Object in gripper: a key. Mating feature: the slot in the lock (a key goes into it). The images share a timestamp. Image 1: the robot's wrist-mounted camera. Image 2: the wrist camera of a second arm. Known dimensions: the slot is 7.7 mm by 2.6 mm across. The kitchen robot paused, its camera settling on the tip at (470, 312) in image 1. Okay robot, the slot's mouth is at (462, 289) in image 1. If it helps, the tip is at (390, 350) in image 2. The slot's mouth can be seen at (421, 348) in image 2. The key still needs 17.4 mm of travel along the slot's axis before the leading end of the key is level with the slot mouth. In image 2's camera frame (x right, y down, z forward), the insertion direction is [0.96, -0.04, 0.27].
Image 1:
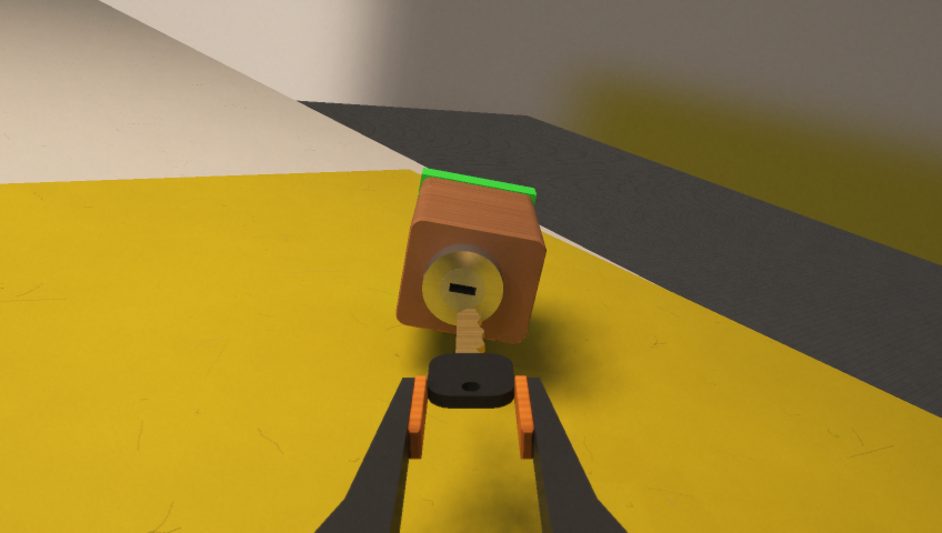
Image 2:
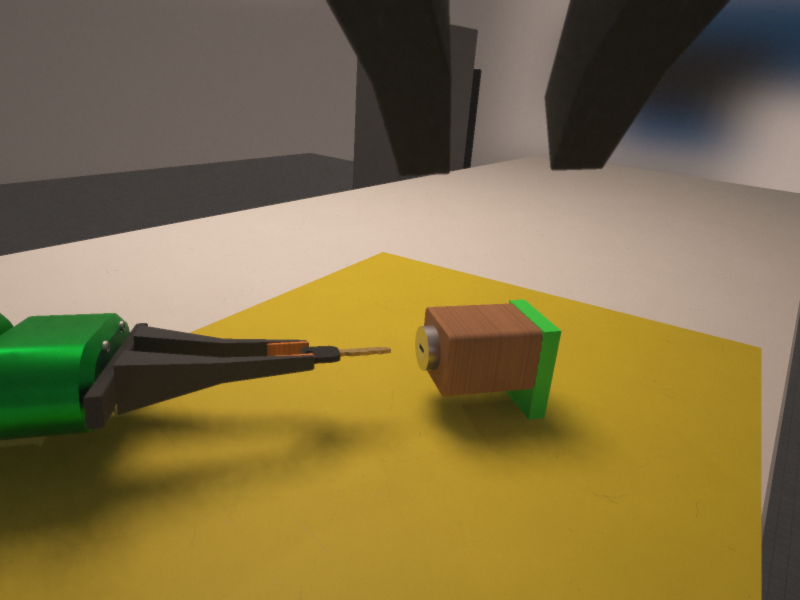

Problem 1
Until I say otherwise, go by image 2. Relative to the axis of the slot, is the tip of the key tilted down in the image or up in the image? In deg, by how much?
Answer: 0 deg

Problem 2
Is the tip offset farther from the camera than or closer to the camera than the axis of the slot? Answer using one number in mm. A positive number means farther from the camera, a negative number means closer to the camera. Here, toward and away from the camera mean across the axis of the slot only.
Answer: -2.5

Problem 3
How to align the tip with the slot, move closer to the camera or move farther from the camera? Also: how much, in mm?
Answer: 2.5 mm farther

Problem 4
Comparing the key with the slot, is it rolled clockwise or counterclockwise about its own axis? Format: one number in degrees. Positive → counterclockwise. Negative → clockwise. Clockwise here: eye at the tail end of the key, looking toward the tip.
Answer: 11
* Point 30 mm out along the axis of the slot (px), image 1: (461, 336)
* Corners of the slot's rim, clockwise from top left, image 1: (450, 282), (476, 287), (475, 295), (448, 291)
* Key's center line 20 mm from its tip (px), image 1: (470, 347)
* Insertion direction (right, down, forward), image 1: [0.00, -0.36, 0.93]
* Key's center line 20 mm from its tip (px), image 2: (351, 352)
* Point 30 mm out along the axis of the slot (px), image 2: (364, 352)
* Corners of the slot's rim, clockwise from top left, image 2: (419, 342), (424, 349), (423, 354), (419, 347)
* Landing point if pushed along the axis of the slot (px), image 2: (423, 348)
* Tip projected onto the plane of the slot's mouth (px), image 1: (471, 286)
